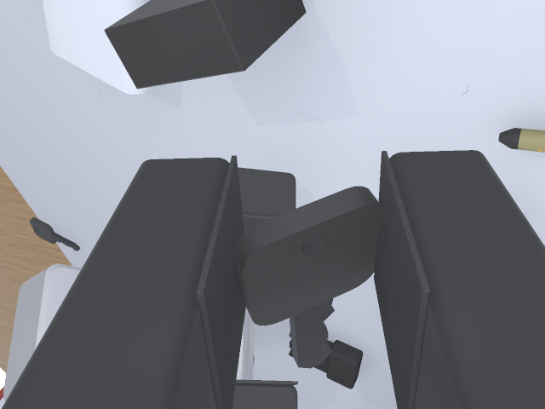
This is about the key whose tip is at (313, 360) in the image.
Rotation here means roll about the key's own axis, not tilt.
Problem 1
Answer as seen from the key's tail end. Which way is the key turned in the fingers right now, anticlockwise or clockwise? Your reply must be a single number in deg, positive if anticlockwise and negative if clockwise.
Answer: 26
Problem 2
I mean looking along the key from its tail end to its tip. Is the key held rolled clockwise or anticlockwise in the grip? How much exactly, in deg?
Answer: 26° anticlockwise
